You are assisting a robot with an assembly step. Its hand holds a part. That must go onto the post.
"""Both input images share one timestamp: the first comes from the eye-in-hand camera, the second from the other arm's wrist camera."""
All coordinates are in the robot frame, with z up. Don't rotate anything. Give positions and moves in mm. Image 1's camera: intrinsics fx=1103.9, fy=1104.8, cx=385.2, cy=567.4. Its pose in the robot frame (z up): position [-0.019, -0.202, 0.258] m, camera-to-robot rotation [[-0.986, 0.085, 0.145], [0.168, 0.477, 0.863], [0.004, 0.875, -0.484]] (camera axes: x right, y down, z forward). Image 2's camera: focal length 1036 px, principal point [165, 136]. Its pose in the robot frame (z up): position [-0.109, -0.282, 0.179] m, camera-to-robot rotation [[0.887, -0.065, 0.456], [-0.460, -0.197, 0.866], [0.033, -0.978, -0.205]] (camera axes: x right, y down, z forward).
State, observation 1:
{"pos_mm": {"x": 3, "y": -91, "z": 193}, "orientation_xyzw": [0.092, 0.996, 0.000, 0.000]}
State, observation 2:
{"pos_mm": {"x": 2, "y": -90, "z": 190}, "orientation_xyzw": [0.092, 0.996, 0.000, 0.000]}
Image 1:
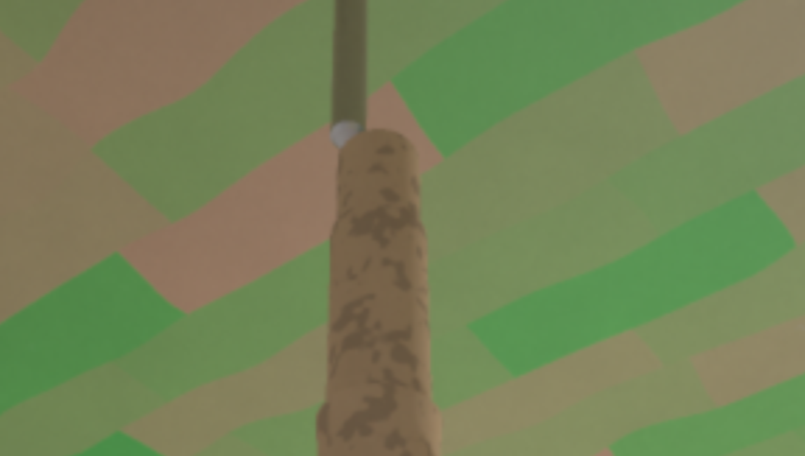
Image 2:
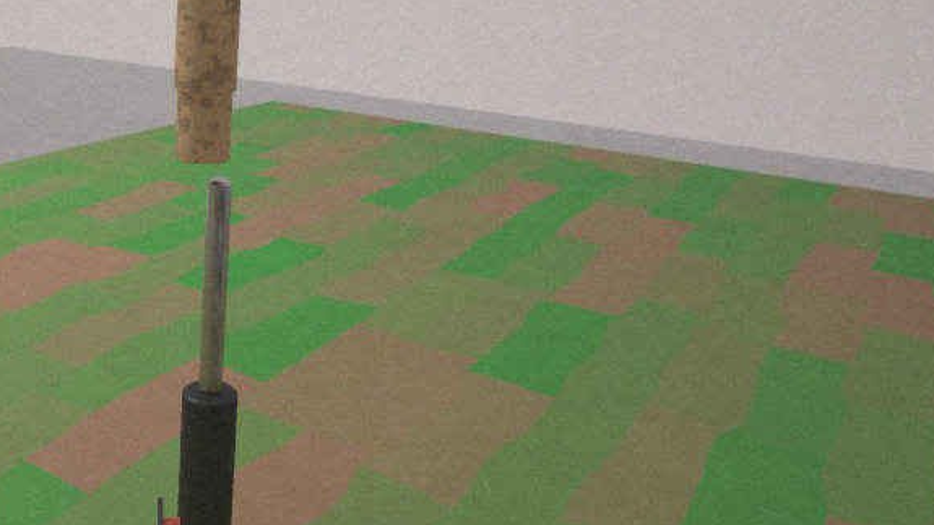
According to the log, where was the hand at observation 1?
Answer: {"x": 3, "y": -91, "z": 193}
